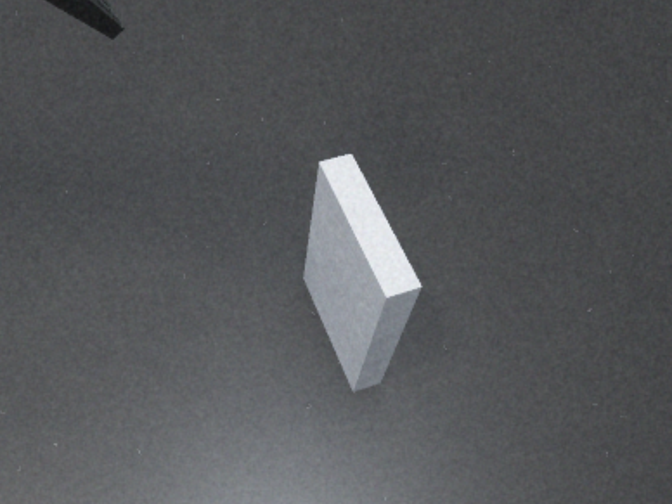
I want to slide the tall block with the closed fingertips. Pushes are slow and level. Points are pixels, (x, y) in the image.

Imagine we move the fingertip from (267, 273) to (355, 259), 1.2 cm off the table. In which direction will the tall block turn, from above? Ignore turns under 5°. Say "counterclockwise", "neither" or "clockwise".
clockwise

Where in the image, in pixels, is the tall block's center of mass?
(352, 281)
